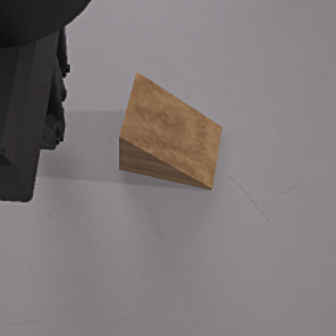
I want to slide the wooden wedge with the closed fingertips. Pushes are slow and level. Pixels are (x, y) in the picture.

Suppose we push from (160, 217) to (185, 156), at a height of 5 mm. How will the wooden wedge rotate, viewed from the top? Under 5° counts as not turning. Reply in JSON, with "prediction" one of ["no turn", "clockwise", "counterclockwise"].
{"prediction": "counterclockwise"}
